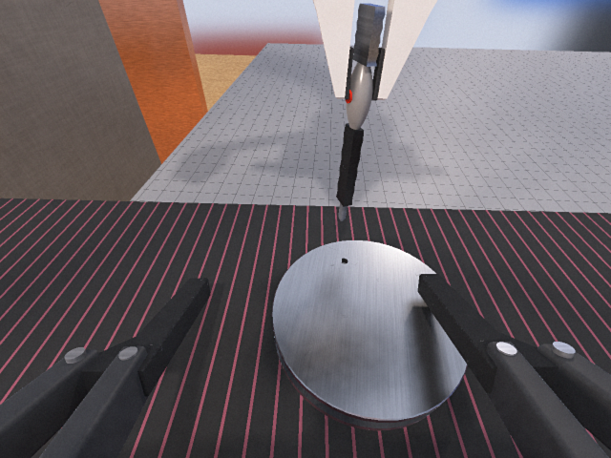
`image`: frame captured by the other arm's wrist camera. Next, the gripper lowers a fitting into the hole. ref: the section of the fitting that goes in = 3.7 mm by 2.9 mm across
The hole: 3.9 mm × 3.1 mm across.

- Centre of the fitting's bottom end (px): (341, 219)
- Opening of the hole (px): (344, 261)
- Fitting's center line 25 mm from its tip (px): (347, 174)
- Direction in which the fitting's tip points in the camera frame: [-0.02, 0.73, 0.68]
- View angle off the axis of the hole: 41°
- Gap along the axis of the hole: 20.6 mm
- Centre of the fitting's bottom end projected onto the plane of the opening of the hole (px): (337, 249)
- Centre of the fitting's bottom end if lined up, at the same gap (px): (348, 231)
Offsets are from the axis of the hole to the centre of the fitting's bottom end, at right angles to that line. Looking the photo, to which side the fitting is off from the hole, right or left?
Left
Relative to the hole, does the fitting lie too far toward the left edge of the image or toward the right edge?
It lies too far toward the left edge.
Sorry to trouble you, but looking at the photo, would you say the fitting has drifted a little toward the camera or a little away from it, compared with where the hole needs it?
away
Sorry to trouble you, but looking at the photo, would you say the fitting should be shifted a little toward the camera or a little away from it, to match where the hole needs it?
toward
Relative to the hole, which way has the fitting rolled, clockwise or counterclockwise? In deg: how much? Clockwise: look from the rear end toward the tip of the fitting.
Unclear from this view: somewhere between 2° clockwise and 40° counterclockwise. A closer look or another angle would help.
